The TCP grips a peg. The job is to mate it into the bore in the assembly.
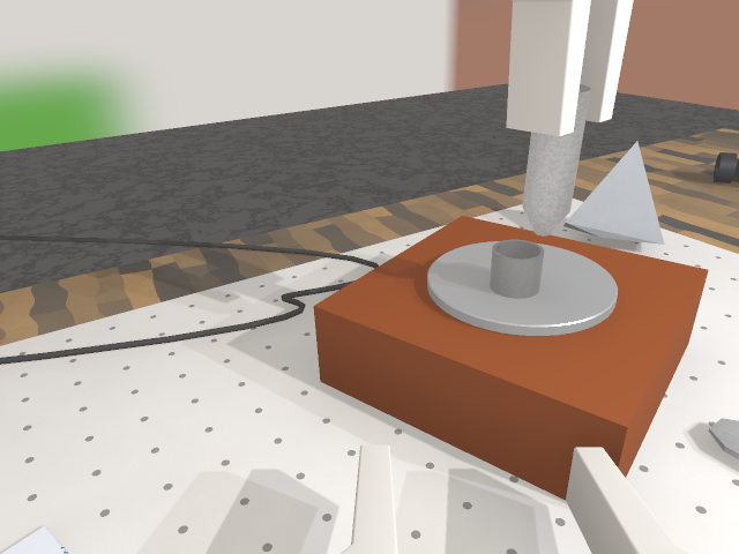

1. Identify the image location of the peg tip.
(542, 232)

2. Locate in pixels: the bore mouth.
(518, 249)

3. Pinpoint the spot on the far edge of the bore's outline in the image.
(519, 241)

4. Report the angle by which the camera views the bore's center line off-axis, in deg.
66°

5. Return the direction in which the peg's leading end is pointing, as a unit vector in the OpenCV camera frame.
[0.02, 0.87, 0.49]

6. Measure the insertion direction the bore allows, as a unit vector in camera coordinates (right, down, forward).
[0.03, 0.89, 0.45]

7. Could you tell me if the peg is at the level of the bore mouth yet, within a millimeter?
No

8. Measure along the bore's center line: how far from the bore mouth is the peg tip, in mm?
9.5 mm

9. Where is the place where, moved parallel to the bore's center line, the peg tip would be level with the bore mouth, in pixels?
(539, 256)

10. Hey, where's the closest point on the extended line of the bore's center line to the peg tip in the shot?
(520, 226)

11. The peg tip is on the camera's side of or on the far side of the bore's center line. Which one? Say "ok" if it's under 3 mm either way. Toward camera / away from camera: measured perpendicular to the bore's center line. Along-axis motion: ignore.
Camera's side

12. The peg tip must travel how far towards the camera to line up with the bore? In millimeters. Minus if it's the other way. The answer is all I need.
-4.5

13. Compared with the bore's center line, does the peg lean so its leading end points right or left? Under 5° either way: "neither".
neither

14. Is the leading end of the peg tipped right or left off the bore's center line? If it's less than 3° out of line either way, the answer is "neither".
neither

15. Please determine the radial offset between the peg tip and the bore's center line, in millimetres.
9.4 mm
